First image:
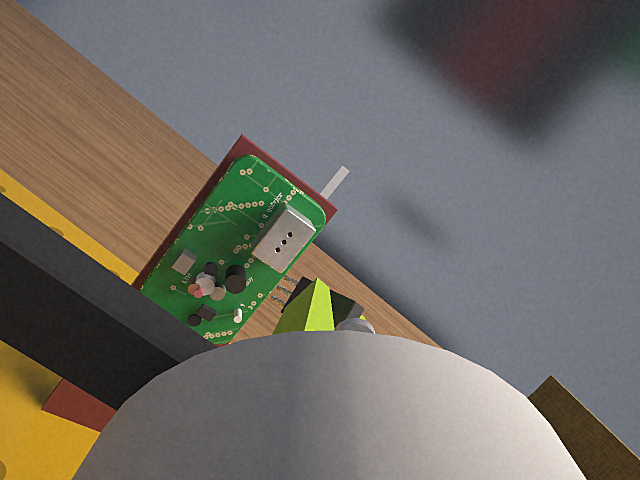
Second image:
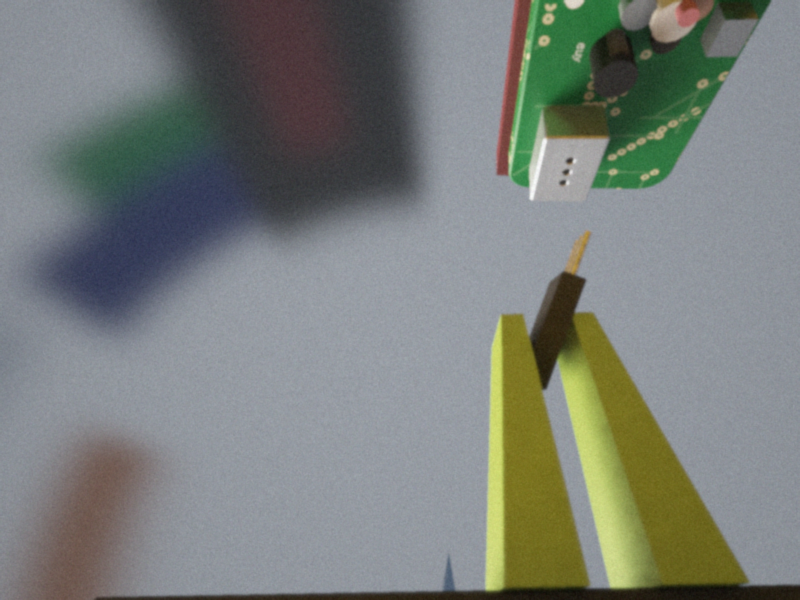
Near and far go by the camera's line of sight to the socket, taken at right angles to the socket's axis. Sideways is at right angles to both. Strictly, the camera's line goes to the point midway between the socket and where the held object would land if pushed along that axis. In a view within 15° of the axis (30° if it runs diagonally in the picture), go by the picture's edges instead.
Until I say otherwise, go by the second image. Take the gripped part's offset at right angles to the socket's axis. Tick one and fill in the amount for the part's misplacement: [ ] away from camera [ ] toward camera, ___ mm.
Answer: Toward camera, 6 mm
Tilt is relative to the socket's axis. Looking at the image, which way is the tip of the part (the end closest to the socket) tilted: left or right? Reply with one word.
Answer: right
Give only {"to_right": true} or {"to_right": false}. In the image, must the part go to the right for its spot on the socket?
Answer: {"to_right": false}
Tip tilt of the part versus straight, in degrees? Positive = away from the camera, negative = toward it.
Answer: -16°
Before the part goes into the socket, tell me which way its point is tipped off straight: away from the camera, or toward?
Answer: Toward
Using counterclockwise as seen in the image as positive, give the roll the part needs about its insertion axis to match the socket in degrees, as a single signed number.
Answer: 4
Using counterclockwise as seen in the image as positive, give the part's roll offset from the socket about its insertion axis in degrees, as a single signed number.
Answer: -4
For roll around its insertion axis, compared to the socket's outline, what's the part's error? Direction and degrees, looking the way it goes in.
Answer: Clockwise 4°
